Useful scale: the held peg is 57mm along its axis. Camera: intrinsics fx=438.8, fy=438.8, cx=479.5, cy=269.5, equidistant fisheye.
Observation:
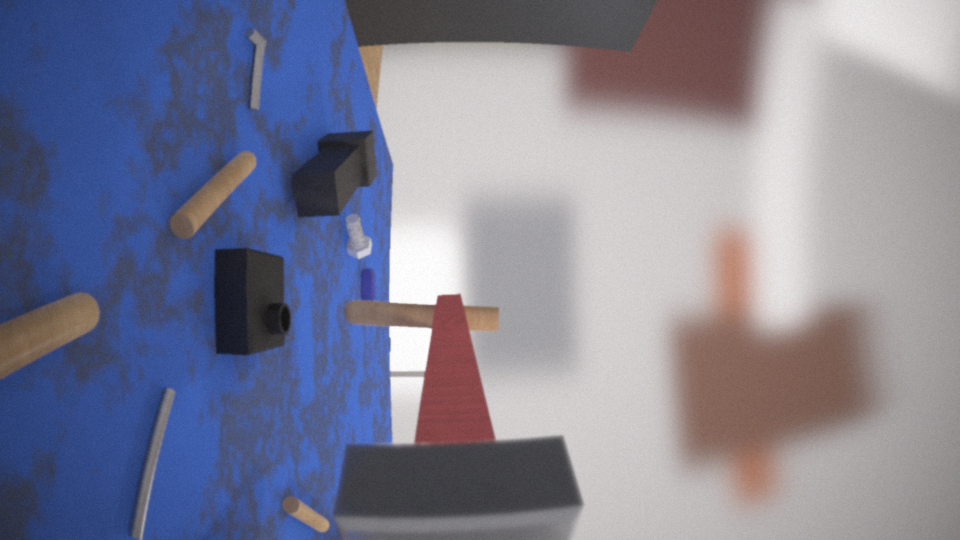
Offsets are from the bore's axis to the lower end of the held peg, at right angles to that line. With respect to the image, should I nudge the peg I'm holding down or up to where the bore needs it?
down
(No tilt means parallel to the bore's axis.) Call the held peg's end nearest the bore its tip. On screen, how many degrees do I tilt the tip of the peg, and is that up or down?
4°, down
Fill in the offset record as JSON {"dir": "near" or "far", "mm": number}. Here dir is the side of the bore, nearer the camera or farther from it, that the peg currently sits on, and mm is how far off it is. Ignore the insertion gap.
{"dir": "near", "mm": 5.0}
